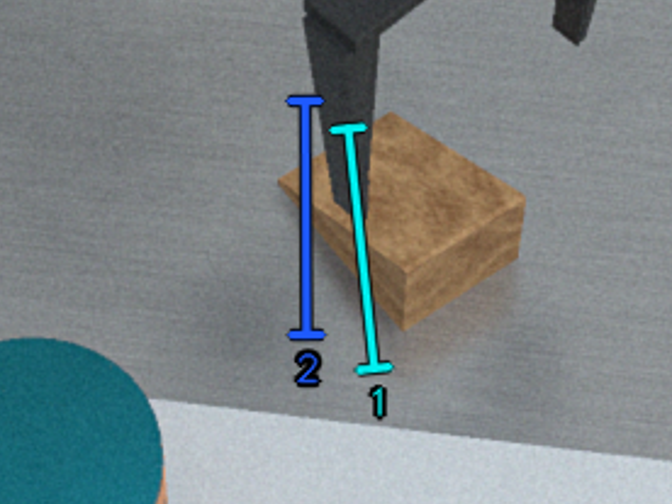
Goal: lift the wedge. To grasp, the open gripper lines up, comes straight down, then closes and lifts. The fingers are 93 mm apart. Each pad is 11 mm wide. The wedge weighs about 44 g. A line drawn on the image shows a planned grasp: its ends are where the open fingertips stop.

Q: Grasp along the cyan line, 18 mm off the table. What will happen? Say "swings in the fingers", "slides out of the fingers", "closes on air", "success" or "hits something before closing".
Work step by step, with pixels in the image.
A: Open fingertips: (348, 128) and (374, 368)
Way in: clear.
The fingers overlap it by 14 mm from their tips.
They meet a corner or a slope.
That's too steep for friction to hold.
Answer: slides out of the fingers
